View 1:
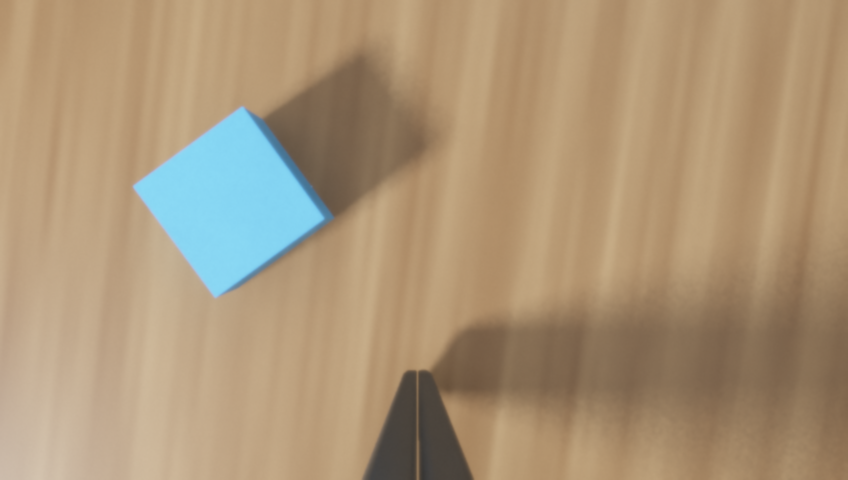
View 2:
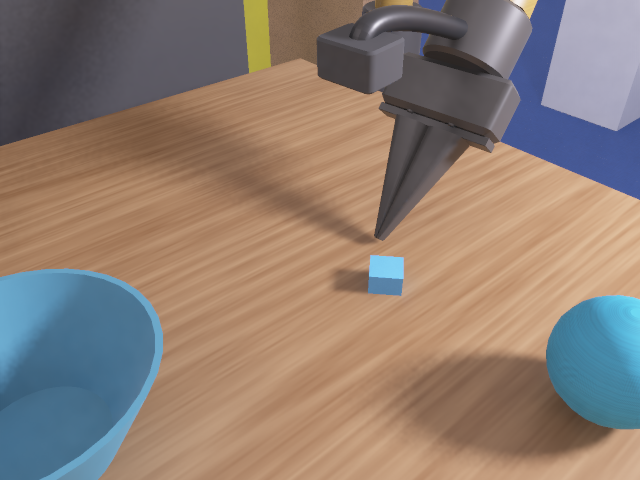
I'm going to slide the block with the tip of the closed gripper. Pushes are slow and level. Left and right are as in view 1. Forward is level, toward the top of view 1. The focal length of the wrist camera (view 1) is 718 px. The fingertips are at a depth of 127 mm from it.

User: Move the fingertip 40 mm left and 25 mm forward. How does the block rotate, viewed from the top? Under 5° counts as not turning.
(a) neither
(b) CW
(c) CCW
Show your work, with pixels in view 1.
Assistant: The push goes from [417, 382] to [190, 239].
In view 1, it goes mostly left.
The center of mass is at [239, 203]. Projected to the push's height, it's at [244, 203].
The push's line passes below the center of mass.
Pushing left, below the center of mass, turns it clockwise.
Answer: b

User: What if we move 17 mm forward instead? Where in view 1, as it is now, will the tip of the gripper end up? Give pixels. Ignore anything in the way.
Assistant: [417, 286]

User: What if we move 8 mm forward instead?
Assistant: [417, 335]
